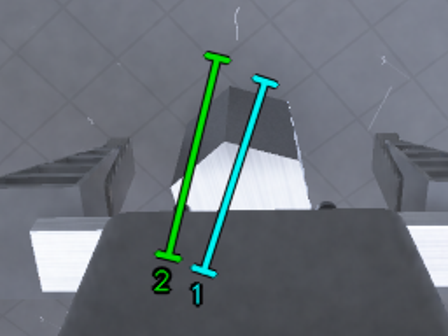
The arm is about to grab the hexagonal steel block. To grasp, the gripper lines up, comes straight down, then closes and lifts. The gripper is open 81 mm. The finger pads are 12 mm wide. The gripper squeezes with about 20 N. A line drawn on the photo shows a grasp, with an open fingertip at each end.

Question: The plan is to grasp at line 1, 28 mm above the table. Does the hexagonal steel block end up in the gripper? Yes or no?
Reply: Yes
